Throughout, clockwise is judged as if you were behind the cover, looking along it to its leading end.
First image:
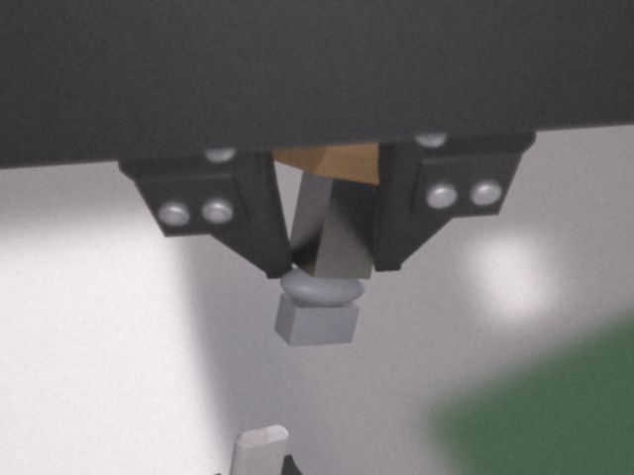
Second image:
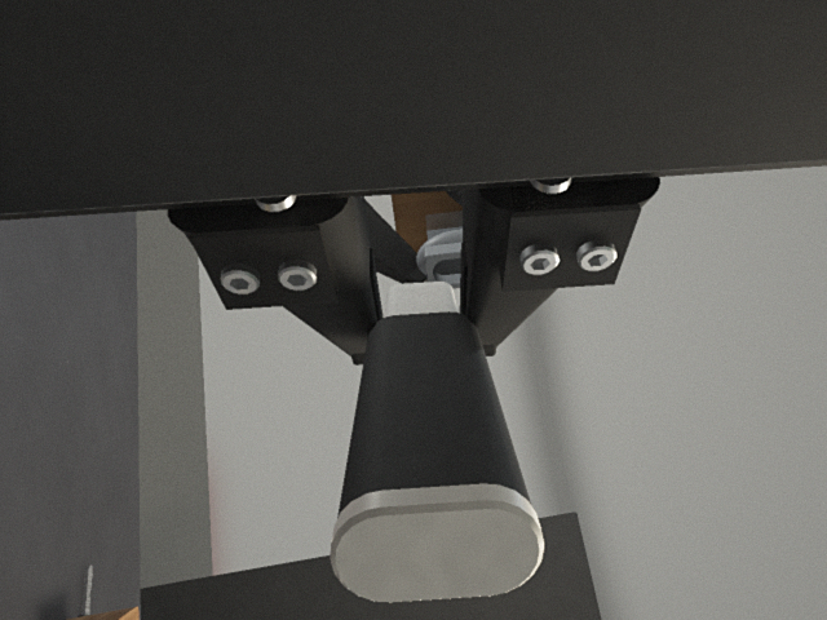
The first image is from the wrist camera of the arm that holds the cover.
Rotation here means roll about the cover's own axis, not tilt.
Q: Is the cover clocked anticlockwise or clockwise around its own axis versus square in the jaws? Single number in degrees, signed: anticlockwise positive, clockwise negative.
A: 30
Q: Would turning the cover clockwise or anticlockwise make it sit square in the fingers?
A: clockwise
